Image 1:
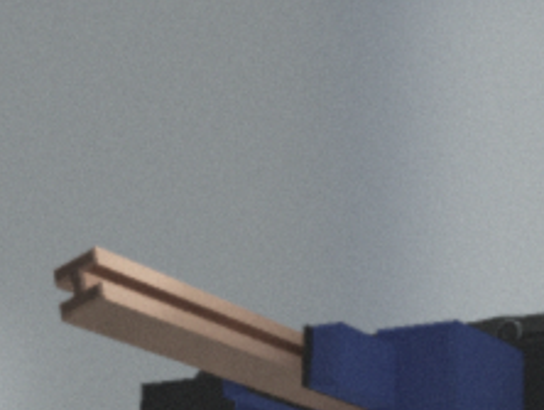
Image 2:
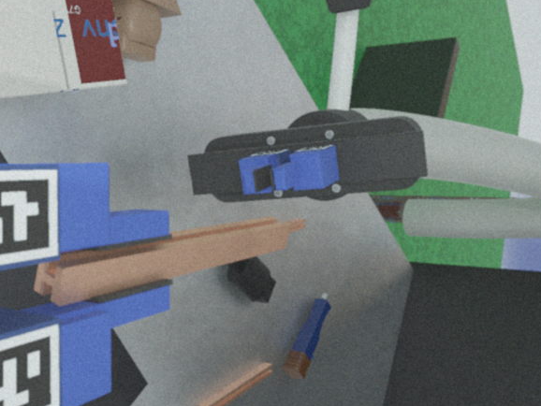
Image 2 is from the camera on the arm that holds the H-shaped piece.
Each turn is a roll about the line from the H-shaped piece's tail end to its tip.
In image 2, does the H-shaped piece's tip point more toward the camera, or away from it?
away
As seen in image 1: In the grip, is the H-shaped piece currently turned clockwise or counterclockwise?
counterclockwise
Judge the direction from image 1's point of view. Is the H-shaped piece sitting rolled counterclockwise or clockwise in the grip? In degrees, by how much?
counterclockwise, 17 deg
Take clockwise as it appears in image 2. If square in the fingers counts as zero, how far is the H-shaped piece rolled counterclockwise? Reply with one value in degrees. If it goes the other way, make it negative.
-17
